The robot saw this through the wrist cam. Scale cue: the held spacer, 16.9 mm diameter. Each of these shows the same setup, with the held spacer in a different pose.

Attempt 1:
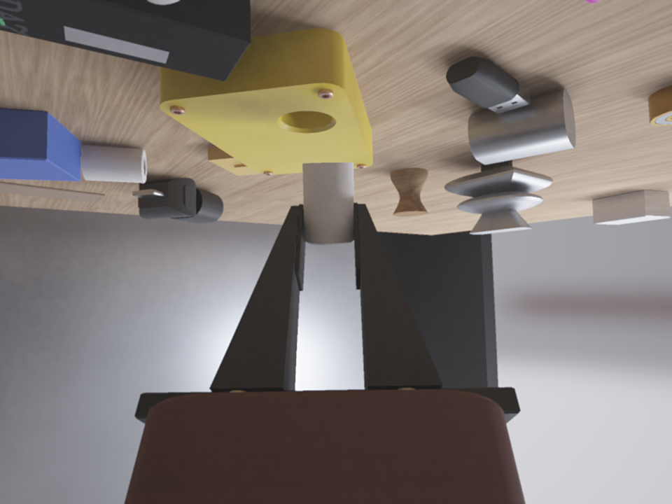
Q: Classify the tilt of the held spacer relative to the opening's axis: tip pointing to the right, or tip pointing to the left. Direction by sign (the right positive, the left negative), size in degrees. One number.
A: 0
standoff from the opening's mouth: 14.0 mm

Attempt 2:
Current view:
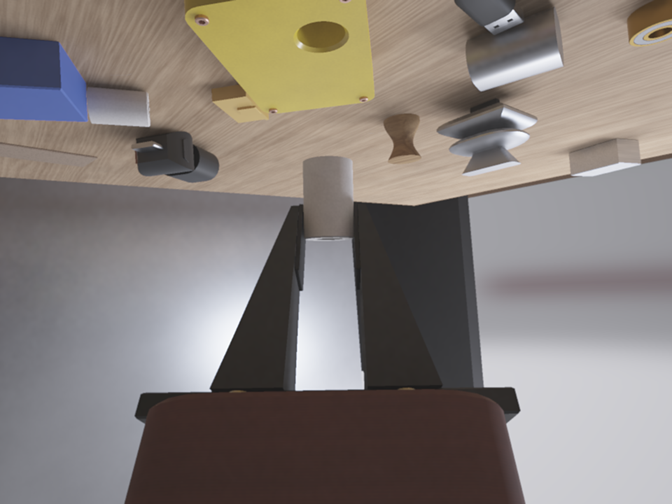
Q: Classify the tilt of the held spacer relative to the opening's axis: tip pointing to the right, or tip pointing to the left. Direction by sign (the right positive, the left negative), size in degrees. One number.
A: 3
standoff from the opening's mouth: 45.2 mm

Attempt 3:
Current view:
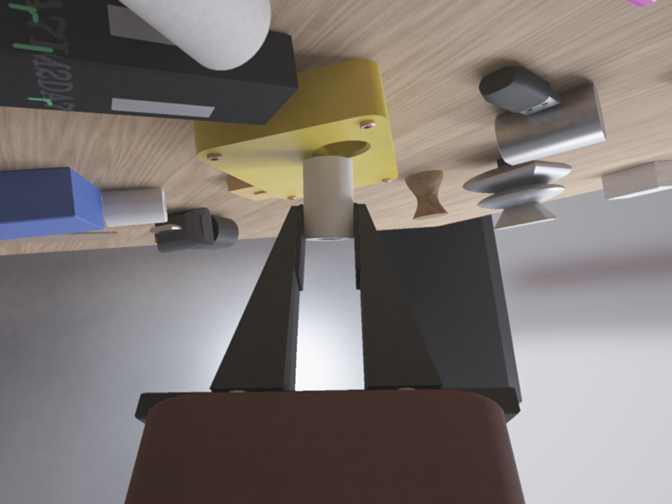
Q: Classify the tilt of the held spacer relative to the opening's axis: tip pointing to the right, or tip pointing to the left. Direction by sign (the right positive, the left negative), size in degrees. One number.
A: 7
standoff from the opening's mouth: 1.7 mm

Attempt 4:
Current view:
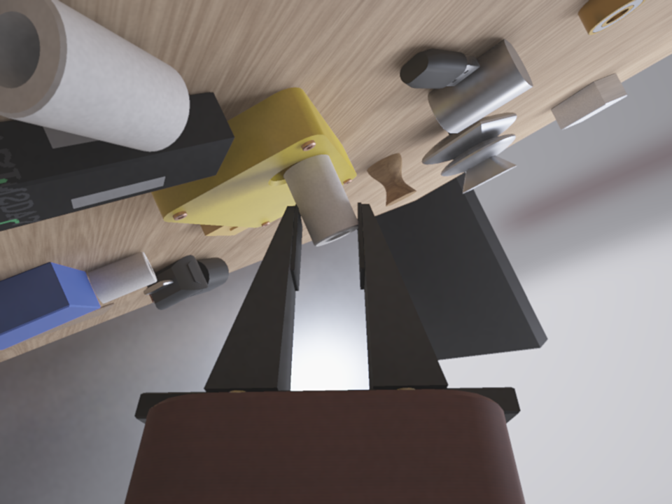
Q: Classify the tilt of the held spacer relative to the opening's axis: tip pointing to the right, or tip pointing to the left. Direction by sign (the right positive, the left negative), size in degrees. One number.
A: 2
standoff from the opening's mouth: 0.5 mm

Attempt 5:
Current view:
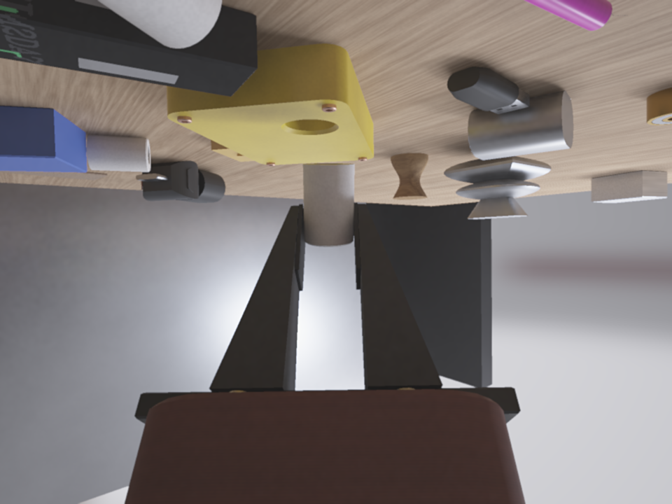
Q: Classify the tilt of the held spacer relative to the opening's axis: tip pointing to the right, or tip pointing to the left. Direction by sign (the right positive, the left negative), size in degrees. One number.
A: 1
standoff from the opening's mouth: 13.5 mm

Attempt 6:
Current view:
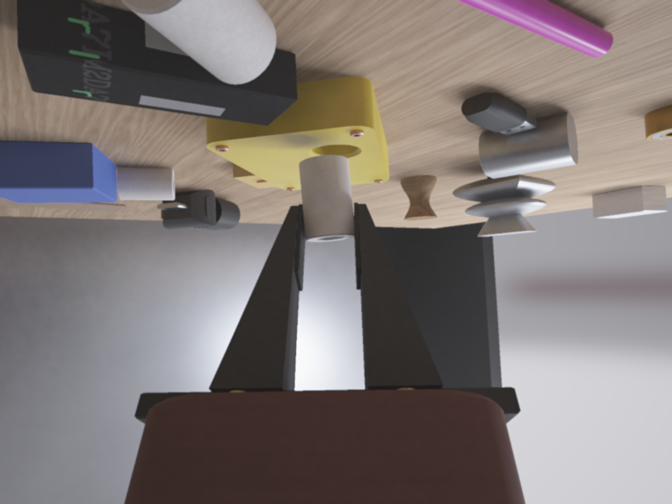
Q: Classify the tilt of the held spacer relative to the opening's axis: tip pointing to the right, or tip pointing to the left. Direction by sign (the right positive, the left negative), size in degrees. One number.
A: -3
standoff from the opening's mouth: 6.3 mm

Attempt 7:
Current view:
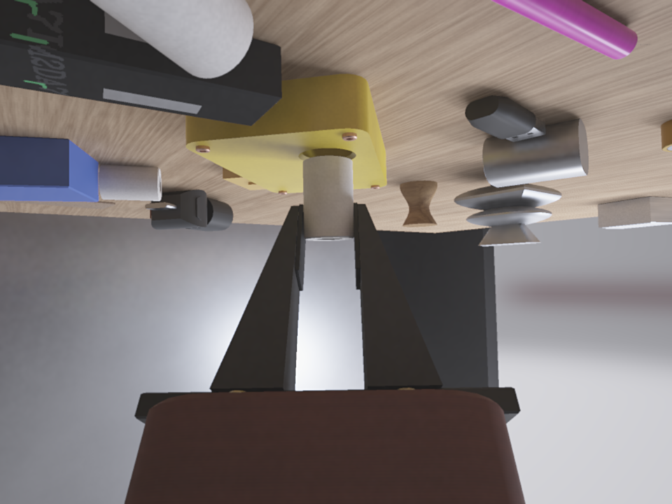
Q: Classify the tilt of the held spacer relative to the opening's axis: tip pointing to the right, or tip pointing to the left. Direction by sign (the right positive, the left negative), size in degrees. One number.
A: 0
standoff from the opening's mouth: 2.1 mm

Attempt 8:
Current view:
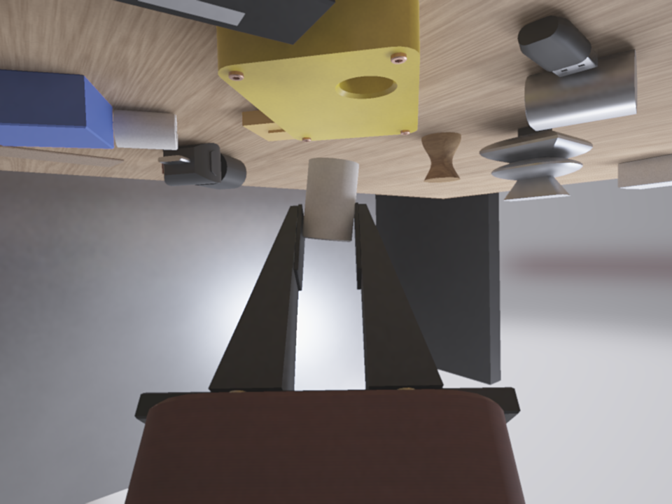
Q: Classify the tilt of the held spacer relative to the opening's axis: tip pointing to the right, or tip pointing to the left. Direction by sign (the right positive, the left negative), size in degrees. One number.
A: 7
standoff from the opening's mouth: 21.7 mm
